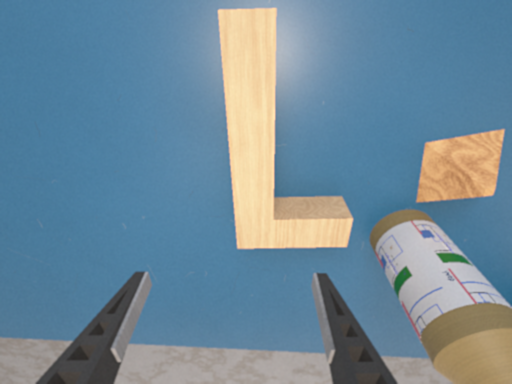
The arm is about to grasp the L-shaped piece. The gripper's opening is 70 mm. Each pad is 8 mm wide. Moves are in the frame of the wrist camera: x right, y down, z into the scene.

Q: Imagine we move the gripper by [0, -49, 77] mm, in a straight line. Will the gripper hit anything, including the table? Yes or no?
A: No

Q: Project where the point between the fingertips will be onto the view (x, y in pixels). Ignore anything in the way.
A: [241, 176]

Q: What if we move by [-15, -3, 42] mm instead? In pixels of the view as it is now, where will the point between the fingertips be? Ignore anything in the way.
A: [212, 250]

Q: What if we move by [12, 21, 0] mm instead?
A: [258, 326]
